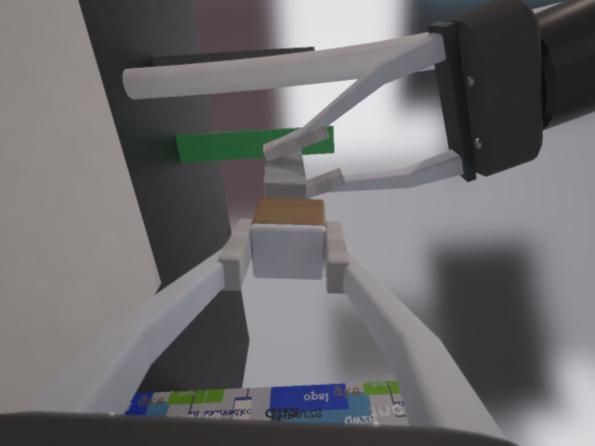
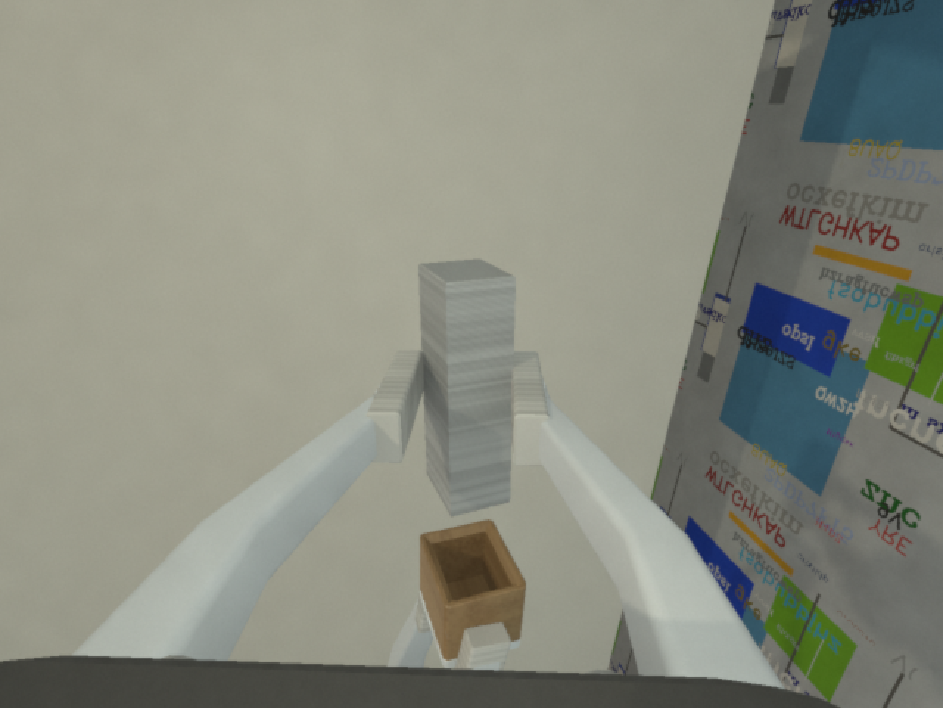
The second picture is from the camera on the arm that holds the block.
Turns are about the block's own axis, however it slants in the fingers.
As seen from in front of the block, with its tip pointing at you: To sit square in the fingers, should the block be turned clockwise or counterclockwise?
Counterclockwise
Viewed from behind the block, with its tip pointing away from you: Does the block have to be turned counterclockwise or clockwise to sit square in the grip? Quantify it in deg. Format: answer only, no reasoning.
24.1 degrees clockwise
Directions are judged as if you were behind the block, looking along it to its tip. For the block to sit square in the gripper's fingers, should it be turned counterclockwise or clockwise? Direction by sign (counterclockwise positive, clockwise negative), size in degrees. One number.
-24.1
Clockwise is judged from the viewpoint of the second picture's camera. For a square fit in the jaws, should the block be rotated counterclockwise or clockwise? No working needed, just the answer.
Clockwise
